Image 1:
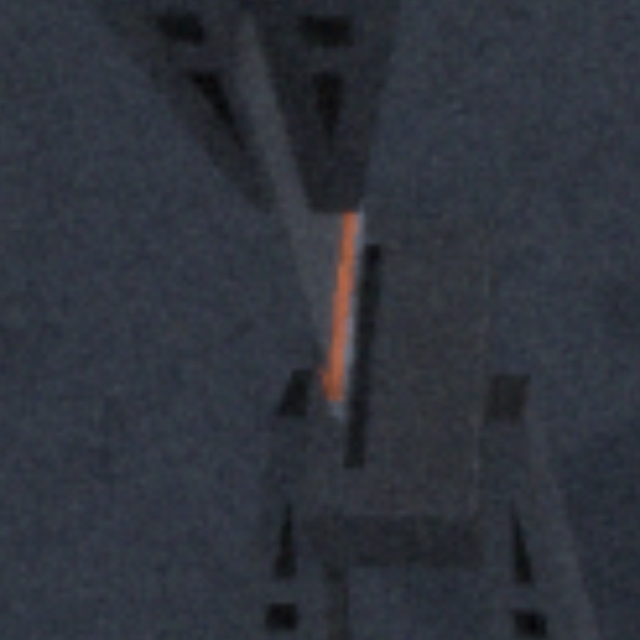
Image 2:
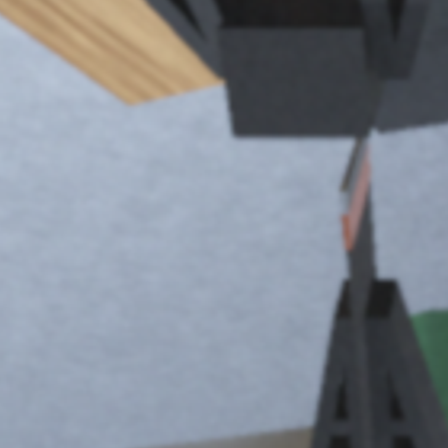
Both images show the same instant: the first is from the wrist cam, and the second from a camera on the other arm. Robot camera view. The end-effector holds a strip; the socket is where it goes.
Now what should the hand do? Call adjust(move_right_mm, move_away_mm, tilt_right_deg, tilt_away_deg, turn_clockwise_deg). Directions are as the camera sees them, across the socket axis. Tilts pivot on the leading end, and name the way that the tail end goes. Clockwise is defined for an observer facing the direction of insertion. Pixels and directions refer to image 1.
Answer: adjust(0.0, 0.0, 0, 0, 0)
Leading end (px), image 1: (350, 301)
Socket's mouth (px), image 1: (362, 351)
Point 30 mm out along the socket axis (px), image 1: (325, 202)
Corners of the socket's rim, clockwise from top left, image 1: (363, 241), (381, 242), (361, 466), (343, 466)
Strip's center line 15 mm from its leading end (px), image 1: (330, 225)
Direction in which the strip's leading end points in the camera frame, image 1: [0.01, 0.36, 0.93]
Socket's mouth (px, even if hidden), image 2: (348, 90)
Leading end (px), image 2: (353, 154)
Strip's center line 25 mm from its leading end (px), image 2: (364, 286)
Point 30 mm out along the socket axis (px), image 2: (362, 255)
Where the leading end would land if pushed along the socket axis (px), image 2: (348, 90)
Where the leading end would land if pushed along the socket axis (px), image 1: (362, 351)
